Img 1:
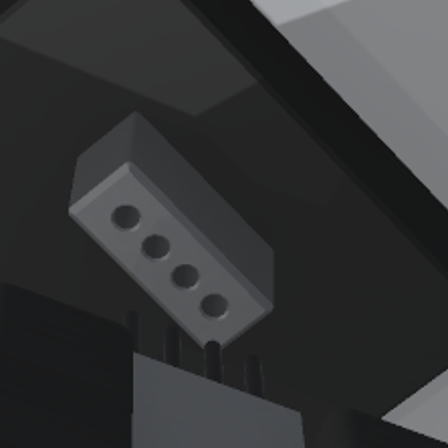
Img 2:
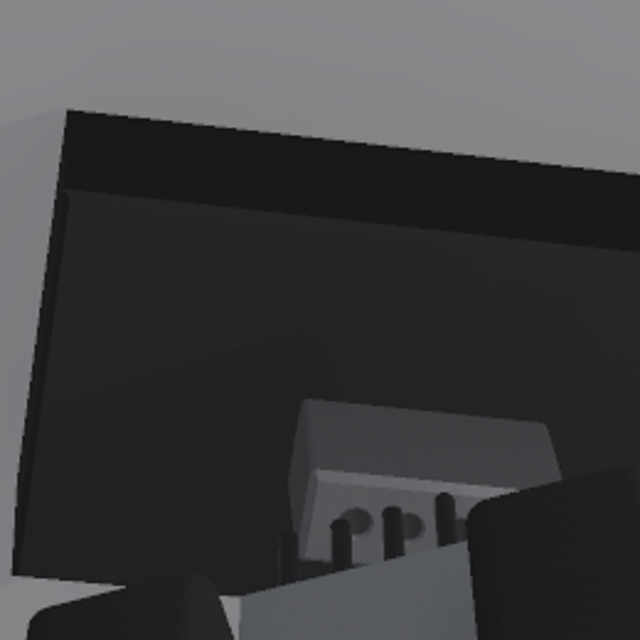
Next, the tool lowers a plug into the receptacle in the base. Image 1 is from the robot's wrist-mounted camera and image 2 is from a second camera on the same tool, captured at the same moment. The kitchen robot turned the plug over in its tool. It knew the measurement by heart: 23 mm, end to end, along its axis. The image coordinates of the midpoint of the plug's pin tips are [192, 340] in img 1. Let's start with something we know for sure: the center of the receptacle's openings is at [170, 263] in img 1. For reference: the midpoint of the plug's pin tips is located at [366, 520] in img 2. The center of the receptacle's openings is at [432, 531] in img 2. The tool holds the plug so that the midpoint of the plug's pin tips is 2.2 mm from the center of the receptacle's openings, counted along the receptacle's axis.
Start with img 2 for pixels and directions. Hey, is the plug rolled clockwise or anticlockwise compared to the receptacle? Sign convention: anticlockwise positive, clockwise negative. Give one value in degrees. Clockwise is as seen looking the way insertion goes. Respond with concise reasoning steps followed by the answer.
Across its tip, its midline runs from [280, 541] to [453, 499]
Matched to the receptacle, that would run from [277, 509] to [455, 532]
So it's rolled about 25° anticlockwise
Answer: +25
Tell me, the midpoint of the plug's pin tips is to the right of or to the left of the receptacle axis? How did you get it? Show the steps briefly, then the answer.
Tip at [366, 520], receptacle at [432, 531]
Gap along the axis ≈ 2.2 mm
Pushed straight in, it lands at [362, 496]
Its miss has a component of 62.8 px to the left
Scale that way ≈ 20.73 px/mm
Offset = 62.8 / 20.73 = 3.0 mm
Answer: Left
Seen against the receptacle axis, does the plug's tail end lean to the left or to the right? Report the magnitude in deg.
4° left
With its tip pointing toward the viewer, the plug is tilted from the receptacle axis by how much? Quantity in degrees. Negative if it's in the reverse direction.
0
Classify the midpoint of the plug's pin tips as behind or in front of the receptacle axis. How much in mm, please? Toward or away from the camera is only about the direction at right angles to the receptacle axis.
2.6 mm in front
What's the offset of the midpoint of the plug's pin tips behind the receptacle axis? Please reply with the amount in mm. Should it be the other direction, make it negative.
-2.6
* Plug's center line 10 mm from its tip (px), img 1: [196, 442]
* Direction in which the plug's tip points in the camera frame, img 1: [0.00, -0.35, 0.94]
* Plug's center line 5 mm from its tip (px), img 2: [369, 581]
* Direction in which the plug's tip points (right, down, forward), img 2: [0.00, -0.35, 0.94]
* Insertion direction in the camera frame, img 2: [-0.06, -0.34, 0.94]
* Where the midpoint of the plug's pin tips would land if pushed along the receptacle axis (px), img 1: [193, 321]
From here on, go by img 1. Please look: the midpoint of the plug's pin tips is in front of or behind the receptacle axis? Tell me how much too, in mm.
3.7 mm behind
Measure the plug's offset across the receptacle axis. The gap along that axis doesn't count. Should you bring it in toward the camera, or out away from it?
In toward the camera
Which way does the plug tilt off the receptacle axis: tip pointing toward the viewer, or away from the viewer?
Toward
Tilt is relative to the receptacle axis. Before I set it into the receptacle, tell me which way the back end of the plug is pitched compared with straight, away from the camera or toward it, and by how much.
Away from the camera by 2°
